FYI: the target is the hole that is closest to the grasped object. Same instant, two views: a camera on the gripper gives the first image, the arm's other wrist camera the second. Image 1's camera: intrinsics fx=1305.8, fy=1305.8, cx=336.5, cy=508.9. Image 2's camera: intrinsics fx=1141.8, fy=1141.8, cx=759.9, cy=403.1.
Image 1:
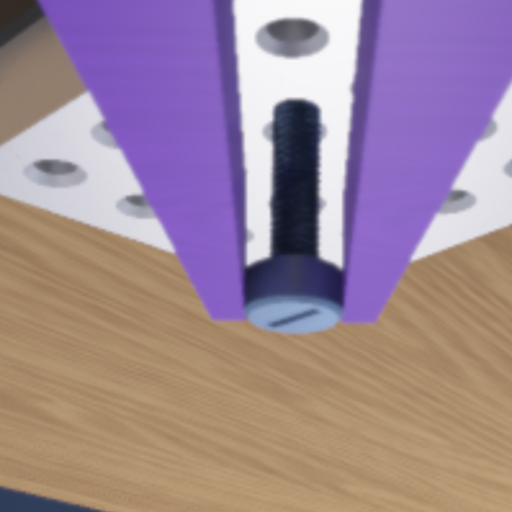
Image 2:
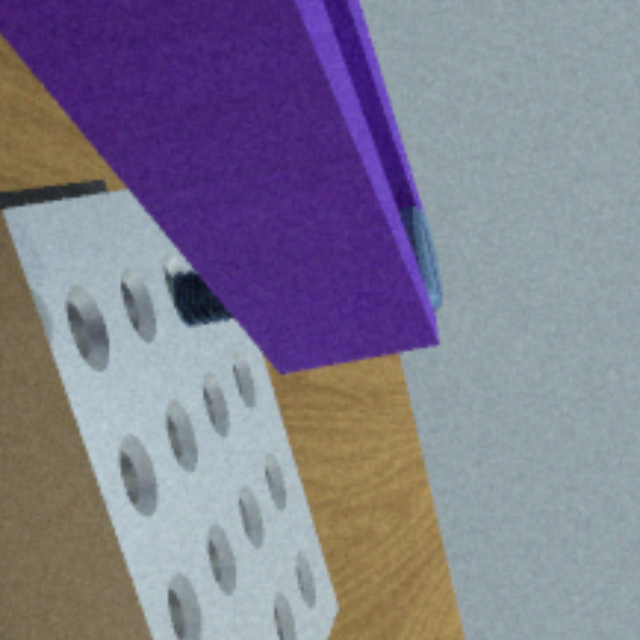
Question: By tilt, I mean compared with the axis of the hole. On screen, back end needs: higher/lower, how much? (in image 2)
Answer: Higher, 2°
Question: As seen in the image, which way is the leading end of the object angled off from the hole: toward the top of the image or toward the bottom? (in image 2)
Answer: top
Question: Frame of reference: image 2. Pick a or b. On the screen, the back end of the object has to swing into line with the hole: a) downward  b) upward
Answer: b
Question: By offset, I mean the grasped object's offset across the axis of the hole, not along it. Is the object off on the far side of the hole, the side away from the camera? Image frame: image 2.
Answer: No
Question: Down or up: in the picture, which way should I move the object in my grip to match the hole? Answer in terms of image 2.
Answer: down
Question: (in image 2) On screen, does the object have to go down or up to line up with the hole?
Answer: Down
